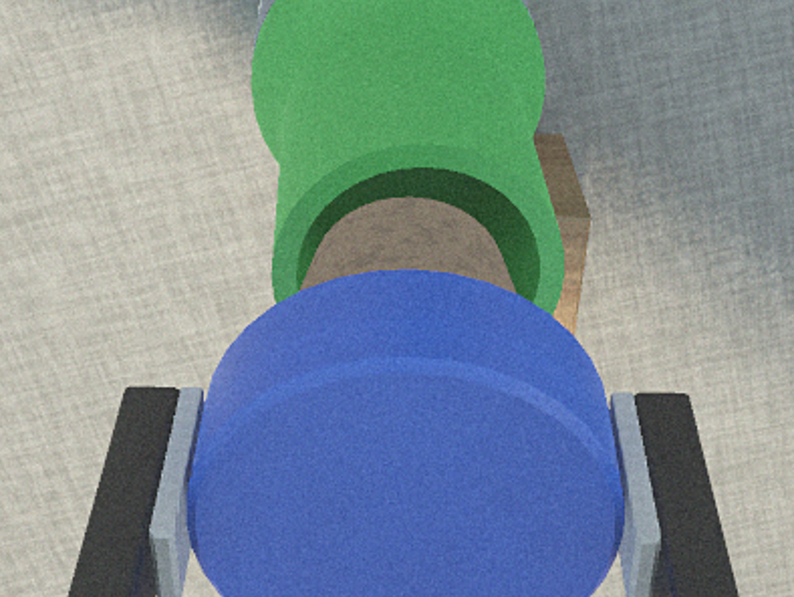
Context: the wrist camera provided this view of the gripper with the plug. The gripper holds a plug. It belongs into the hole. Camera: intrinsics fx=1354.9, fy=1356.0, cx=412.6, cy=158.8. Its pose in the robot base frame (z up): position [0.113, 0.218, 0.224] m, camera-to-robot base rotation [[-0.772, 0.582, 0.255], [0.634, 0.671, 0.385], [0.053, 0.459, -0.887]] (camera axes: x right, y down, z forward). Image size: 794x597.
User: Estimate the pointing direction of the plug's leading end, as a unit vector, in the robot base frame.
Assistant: [-0.09, -0.03, -1.00]
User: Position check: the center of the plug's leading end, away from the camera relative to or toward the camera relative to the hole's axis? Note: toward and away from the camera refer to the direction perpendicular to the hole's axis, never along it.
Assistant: Toward
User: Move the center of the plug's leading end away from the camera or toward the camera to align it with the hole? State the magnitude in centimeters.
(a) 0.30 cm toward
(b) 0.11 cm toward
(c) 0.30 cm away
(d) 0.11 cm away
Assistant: c
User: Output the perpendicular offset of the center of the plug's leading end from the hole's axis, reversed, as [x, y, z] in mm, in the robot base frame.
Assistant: [0.6, 3.2, 0.0]
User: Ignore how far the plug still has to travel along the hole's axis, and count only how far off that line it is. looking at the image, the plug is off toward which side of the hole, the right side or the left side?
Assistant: the left side
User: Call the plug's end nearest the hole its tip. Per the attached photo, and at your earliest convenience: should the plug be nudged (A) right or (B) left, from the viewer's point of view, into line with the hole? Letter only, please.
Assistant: A
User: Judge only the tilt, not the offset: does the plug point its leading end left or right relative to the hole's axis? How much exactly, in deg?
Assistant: Right, 4°
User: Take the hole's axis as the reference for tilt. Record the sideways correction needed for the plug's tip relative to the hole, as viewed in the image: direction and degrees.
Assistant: Left, 4°
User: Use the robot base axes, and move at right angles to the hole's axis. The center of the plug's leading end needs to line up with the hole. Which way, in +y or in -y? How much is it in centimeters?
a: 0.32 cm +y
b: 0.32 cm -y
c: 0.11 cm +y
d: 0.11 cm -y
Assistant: a
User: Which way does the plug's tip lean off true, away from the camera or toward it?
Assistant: Toward
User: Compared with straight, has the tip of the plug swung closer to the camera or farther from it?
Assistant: closer
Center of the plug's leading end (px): (408, 277)
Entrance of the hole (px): (418, 275)
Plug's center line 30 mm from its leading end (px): (406, 459)
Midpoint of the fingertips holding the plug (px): (406, 420)
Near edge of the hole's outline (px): (408, 168)
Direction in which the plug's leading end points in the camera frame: [0.00, -0.53, 0.85]
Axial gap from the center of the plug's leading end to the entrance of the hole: 0.48 cm
